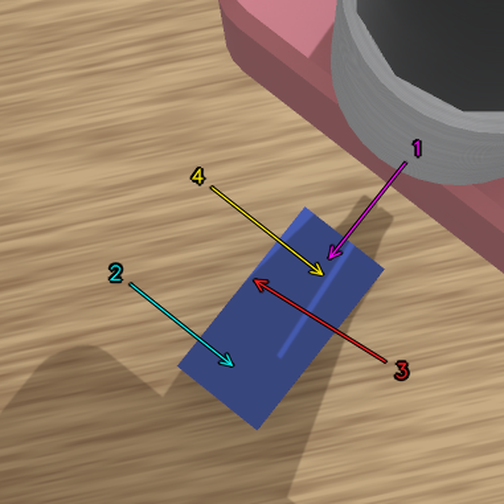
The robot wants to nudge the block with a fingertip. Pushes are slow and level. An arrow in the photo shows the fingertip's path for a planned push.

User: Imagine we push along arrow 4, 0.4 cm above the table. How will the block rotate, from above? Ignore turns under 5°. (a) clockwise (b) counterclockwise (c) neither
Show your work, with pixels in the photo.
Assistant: The push goes from [211, 187] to [321, 274].
In the photo, it goes mostly right.
The center of mass is at [281, 319].
The push's line passes above the center of mass.
Pushing right, above the center of mass, turns it clockwise.
Answer: a
